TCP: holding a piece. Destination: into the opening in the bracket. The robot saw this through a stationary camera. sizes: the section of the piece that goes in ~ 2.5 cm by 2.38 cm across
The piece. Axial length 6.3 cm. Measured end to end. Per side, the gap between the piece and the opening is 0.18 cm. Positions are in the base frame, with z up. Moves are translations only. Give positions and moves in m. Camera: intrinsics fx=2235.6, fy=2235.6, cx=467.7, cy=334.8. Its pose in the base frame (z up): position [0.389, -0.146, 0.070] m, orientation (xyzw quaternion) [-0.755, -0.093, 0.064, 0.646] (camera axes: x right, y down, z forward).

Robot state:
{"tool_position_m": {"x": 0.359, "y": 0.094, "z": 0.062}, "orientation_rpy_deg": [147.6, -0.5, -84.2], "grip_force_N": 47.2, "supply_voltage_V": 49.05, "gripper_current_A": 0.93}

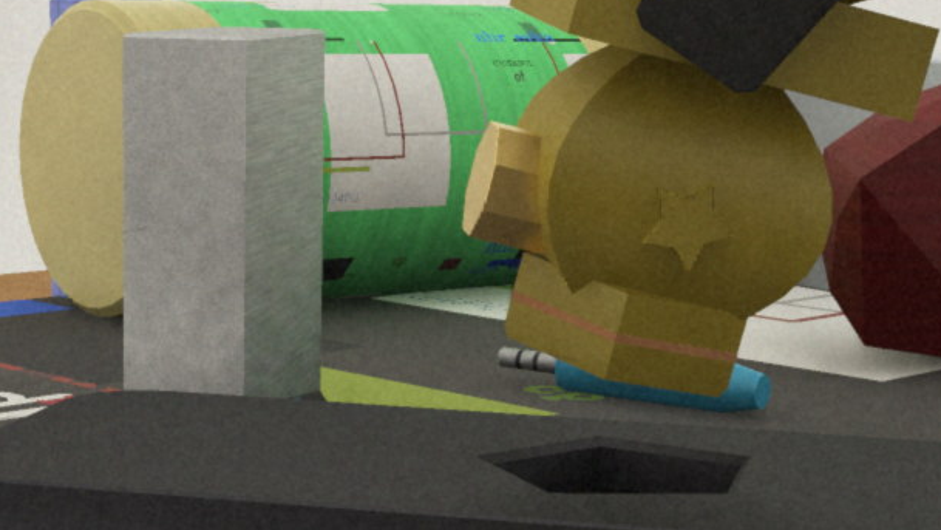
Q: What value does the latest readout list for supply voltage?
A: 49.05 V

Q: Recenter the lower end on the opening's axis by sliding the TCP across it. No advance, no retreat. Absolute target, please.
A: {"x": 0.360, "y": 0.096, "z": 0.062}

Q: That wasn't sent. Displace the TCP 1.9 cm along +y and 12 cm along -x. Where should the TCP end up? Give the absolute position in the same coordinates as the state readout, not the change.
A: {"x": 0.239, "y": 0.113, "z": 0.062}
